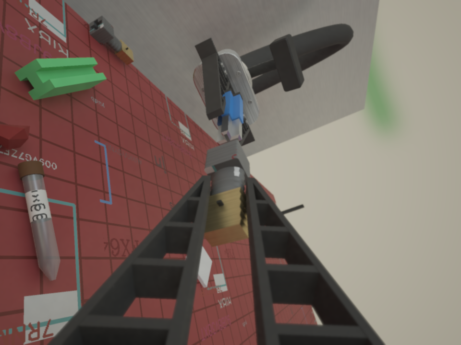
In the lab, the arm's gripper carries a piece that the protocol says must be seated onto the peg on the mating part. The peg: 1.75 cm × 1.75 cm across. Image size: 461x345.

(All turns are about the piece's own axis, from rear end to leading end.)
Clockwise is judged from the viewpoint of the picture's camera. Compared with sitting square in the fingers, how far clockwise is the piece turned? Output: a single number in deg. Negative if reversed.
-26
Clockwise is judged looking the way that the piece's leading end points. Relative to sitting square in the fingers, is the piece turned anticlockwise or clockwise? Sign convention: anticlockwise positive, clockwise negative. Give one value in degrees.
26
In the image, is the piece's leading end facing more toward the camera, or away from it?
away
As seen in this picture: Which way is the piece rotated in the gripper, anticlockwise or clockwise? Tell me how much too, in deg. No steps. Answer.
26° anticlockwise
